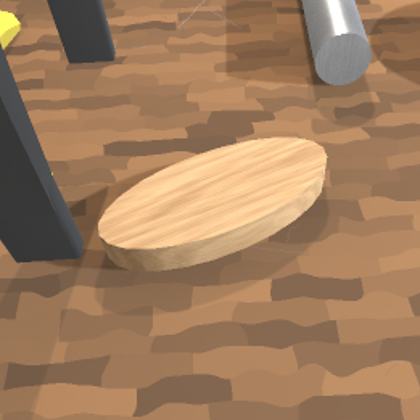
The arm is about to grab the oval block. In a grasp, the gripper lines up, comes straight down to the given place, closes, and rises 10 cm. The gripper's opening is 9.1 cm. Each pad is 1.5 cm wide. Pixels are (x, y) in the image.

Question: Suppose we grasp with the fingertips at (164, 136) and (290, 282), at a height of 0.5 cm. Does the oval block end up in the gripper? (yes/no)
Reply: yes
